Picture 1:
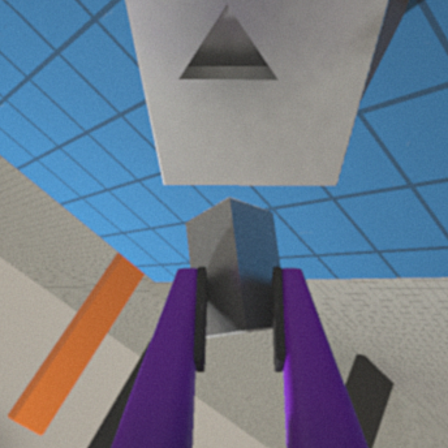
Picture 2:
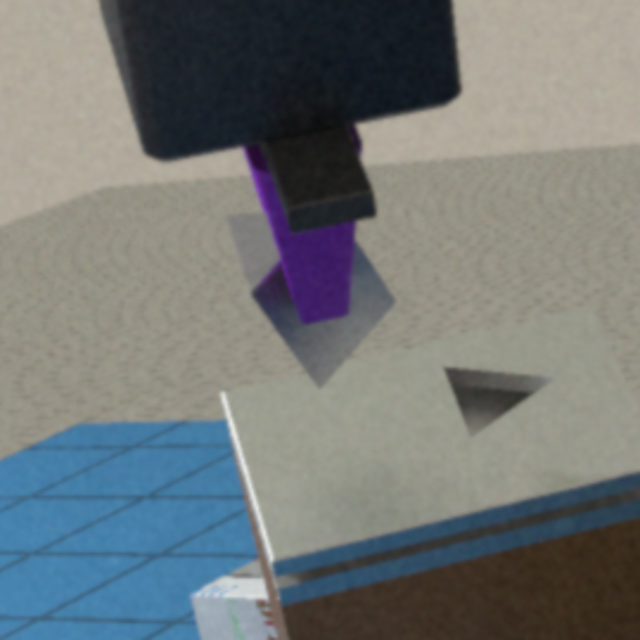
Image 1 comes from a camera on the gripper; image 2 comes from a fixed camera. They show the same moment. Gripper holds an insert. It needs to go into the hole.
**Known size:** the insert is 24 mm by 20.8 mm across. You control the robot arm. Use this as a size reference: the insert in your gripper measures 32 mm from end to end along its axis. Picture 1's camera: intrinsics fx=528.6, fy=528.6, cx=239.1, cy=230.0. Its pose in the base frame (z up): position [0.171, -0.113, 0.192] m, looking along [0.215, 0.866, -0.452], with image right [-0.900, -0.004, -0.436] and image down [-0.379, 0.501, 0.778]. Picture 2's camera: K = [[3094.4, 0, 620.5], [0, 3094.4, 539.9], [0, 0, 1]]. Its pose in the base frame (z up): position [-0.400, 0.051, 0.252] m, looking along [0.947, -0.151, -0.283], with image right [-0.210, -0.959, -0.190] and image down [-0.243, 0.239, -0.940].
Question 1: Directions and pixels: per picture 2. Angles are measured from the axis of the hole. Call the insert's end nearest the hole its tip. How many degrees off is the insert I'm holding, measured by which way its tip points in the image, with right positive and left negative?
17°
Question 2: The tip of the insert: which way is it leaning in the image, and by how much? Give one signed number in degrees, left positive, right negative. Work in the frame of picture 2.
-17°
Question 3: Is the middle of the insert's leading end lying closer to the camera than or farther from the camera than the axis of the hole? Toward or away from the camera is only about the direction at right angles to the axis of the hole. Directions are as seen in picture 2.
closer
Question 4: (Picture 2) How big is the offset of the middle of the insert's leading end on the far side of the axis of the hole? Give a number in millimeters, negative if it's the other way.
-3.9
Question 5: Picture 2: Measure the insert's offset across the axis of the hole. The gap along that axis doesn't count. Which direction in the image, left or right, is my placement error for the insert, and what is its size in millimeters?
Left, 28.7 mm
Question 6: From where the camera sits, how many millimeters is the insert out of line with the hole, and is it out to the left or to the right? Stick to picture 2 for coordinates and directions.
28.7 mm, to the left
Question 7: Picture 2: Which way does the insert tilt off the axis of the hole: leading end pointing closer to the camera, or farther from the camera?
farther
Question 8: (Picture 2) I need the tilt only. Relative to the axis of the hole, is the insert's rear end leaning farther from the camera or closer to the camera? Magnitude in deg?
closer, 10°
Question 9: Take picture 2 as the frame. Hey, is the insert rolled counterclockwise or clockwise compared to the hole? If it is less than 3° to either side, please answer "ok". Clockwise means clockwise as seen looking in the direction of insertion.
ok
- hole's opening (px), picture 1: (227, 57)
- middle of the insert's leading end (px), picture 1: (229, 209)
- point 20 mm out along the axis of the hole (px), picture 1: (226, 122)
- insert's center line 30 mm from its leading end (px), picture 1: (243, 326)
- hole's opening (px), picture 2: (490, 393)
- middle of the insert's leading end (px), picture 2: (336, 334)
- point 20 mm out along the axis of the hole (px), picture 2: (479, 317)
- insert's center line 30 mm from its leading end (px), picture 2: (271, 242)
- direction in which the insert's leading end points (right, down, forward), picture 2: [0.34, 0.54, 0.77]
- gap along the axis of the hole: 24.0 mm
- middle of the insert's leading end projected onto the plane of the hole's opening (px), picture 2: (353, 427)
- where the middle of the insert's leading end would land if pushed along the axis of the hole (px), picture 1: (230, 137)
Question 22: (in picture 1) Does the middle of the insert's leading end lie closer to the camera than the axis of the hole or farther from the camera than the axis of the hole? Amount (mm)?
farther, 29.0 mm
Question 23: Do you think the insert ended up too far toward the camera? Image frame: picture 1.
No
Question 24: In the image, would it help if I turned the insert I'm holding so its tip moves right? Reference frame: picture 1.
Yes
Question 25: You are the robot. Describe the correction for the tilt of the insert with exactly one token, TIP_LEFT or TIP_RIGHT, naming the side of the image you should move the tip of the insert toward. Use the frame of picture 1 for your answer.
TIP_RIGHT
